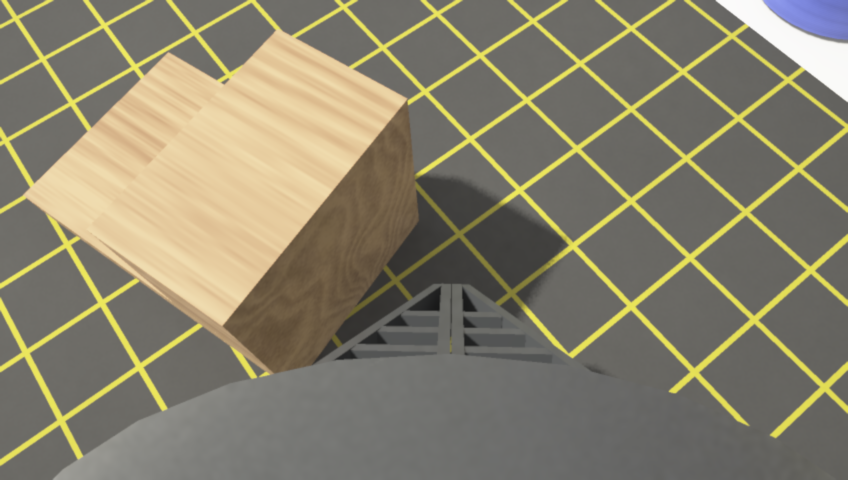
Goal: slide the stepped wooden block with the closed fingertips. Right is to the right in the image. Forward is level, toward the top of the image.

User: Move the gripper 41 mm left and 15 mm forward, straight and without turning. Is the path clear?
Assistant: No.

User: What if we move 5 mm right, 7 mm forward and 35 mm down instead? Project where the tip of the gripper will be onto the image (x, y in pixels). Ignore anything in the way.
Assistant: (471, 329)

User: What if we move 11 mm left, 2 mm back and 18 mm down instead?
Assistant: (396, 352)

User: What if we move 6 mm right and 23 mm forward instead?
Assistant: (478, 194)

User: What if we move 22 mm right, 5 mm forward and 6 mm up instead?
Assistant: (581, 272)
